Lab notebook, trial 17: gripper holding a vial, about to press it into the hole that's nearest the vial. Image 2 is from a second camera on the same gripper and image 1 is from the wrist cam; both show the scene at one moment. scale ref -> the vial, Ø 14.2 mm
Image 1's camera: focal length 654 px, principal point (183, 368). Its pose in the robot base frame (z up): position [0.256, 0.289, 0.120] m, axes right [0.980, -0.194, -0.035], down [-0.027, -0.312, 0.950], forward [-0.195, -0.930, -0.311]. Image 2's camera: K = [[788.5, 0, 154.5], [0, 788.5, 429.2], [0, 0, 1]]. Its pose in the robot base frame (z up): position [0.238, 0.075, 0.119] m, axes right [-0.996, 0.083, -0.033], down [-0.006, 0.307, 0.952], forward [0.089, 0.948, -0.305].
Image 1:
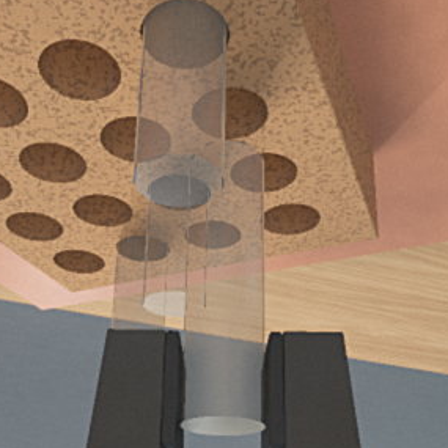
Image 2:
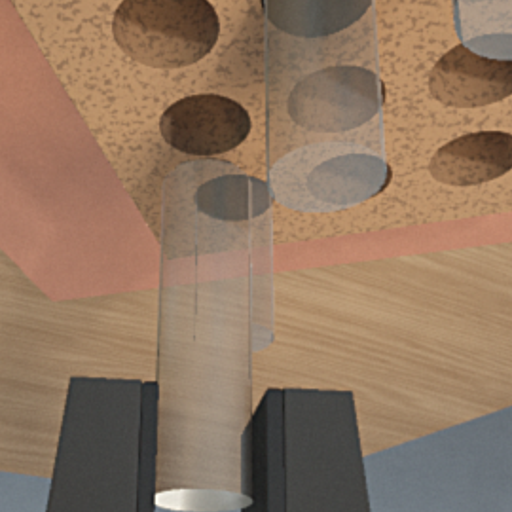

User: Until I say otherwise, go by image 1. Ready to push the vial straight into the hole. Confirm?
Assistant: Yes. It's lined up and straight, so slide it straight in.
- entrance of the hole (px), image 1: (229, 114)
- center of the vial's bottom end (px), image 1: (226, 160)
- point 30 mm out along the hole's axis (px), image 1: (227, 250)
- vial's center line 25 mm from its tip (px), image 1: (224, 278)
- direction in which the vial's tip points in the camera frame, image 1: [0.03, -0.95, 0.31]
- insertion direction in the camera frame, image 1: [0.04, -0.95, 0.31]
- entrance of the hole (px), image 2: (205, 126)
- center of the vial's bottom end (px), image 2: (206, 182)
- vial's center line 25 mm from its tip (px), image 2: (204, 324)
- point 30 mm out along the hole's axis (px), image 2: (202, 290)
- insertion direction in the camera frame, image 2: [0.03, -0.95, 0.31]
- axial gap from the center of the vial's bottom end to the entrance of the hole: 10.7 mm
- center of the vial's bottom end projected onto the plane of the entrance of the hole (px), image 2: (207, 126)
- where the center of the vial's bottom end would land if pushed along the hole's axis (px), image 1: (227, 114)
